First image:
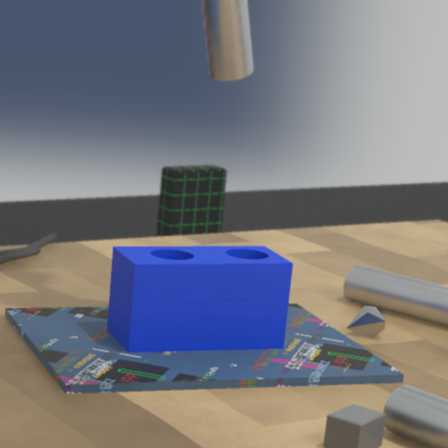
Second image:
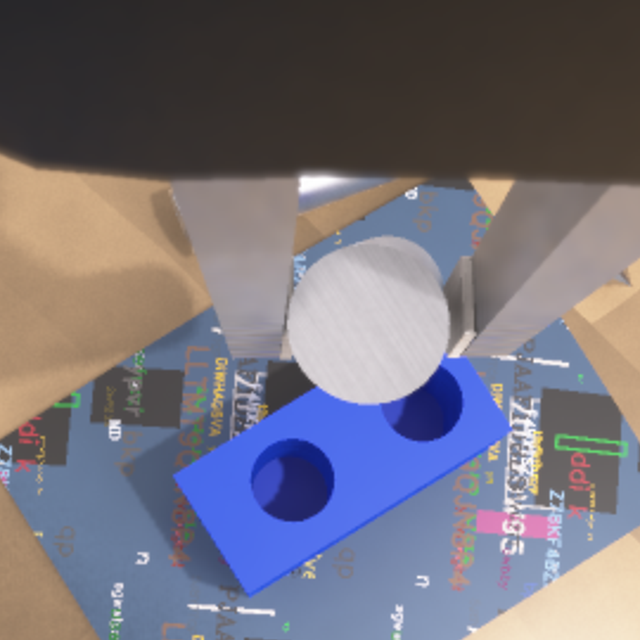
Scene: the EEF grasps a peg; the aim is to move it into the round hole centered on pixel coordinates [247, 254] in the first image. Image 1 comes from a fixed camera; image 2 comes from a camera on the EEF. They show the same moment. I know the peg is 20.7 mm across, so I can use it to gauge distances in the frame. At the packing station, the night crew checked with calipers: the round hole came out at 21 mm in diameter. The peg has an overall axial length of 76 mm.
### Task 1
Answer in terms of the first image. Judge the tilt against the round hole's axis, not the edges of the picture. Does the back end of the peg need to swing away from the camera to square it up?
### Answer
Yes
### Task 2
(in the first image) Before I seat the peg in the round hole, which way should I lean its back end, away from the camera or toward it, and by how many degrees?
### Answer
Away from the camera, by 17 degrees.
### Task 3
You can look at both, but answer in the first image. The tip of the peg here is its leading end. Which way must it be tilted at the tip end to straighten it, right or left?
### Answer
left
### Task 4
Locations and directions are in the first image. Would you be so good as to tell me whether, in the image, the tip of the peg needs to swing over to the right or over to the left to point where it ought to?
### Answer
It needs to swing 10° over to the left.
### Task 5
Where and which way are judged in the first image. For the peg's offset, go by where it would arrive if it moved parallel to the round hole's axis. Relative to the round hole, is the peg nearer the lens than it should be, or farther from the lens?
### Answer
Farther
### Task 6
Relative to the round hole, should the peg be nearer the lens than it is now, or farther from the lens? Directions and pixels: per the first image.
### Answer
Nearer
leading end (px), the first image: (231, 72)
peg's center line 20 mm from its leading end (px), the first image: (227, 31)
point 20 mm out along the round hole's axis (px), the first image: (251, 213)
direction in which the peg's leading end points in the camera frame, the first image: [0.17, 0.84, 0.52]
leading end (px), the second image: (387, 291)
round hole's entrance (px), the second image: (421, 400)
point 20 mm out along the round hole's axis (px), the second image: (432, 386)
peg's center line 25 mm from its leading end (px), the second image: (382, 299)
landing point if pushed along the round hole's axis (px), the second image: (354, 378)
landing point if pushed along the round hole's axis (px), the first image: (214, 247)
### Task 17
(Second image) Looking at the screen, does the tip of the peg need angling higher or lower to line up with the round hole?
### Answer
Lower
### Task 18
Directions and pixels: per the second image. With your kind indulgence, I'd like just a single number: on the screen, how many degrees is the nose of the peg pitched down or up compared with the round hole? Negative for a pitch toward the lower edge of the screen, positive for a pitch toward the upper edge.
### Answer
+18°
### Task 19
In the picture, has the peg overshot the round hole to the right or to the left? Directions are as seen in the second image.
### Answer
It has overshot to the left.
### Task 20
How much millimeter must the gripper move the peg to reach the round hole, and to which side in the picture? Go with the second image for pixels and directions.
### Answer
17.0 mm to the right
